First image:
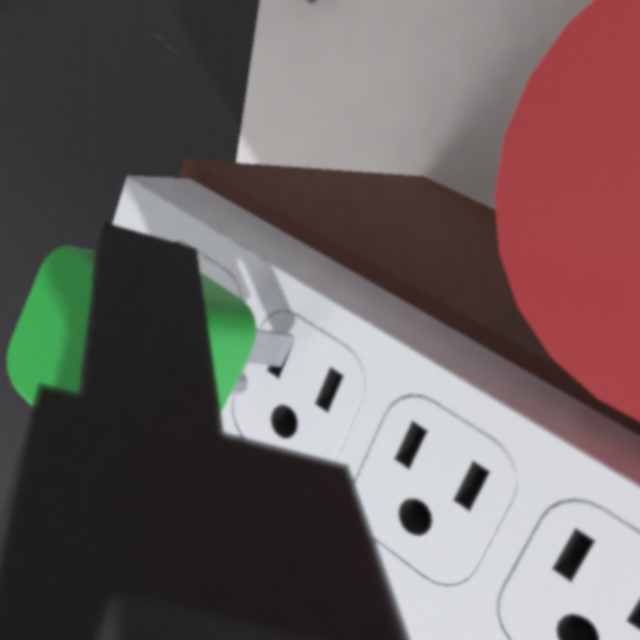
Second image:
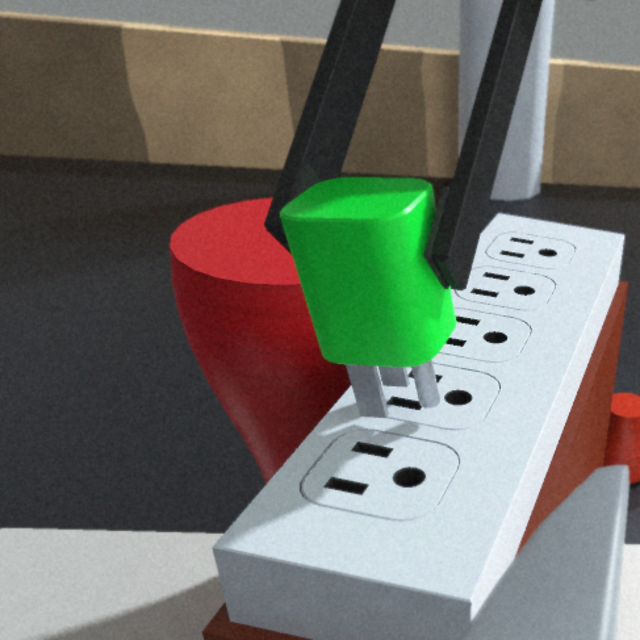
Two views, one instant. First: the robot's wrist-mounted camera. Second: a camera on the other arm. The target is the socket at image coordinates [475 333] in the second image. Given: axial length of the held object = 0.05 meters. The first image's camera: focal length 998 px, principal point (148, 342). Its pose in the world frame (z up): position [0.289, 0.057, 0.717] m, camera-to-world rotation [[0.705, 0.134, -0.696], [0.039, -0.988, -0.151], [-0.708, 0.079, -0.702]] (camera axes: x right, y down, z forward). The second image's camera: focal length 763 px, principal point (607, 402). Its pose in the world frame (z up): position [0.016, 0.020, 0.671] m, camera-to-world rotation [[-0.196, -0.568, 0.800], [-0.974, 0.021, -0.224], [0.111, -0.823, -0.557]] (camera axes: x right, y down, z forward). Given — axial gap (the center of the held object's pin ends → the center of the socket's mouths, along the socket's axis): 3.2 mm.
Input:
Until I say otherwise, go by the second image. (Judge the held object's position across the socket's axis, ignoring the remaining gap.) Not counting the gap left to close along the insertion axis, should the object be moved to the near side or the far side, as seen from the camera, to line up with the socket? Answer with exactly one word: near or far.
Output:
far
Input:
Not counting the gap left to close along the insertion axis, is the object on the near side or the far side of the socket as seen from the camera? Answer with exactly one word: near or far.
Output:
near
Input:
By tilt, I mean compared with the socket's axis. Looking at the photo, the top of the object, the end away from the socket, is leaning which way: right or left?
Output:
left
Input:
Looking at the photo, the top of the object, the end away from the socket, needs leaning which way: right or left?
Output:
right
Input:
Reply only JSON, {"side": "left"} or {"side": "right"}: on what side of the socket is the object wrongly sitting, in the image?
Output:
{"side": "left"}
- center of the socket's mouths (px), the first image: (428, 489)
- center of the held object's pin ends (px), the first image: (252, 357)
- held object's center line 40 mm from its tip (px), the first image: (105, 341)
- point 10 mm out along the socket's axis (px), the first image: (397, 500)
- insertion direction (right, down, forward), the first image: [0.71, -0.08, 0.70]
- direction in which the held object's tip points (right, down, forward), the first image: [0.68, 0.07, 0.73]
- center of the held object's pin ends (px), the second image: (406, 402)
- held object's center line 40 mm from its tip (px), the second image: (368, 242)
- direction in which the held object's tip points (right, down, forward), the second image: [0.04, 0.82, 0.58]
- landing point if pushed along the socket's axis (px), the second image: (407, 413)
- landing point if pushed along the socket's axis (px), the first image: (262, 355)
